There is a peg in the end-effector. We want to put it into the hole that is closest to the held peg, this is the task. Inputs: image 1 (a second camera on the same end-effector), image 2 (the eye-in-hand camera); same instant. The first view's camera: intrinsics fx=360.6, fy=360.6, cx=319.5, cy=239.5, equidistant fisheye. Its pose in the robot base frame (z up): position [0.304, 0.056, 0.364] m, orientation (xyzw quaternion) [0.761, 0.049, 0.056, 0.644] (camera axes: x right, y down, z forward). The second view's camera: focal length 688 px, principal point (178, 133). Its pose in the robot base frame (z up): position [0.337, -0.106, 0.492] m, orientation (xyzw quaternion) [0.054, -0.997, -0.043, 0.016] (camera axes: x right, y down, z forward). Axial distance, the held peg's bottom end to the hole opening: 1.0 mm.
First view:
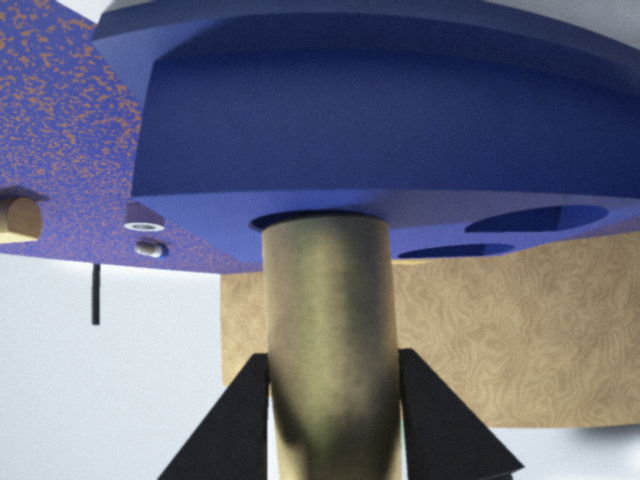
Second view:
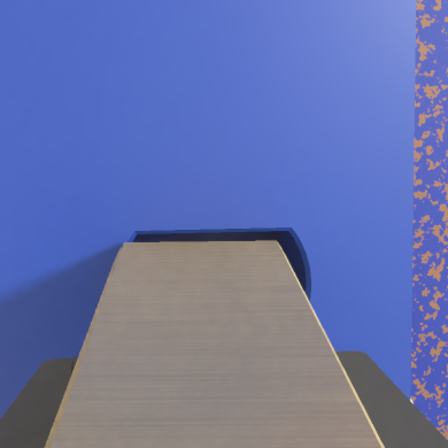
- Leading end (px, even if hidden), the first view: (324, 228)
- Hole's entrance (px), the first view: (315, 225)
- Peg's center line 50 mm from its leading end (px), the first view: (334, 381)
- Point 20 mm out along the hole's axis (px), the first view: (316, 286)
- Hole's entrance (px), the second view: (214, 287)
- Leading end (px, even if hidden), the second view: (200, 291)
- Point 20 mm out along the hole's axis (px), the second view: (222, 318)
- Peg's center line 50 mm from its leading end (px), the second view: (207, 399)
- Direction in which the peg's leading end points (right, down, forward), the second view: [0.01, -0.10, 0.99]
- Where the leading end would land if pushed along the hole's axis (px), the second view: (200, 290)
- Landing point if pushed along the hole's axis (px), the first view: (324, 225)
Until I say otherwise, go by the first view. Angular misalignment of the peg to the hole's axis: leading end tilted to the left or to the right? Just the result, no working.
Left
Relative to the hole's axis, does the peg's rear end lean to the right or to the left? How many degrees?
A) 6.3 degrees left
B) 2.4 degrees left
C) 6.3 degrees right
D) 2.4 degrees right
D
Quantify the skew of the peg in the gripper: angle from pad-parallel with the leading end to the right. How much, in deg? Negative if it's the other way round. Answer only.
-2.3
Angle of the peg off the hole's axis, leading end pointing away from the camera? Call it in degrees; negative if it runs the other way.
0.6
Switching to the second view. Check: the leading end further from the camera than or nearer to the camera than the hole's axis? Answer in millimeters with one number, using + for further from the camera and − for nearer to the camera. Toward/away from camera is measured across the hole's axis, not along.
0.0
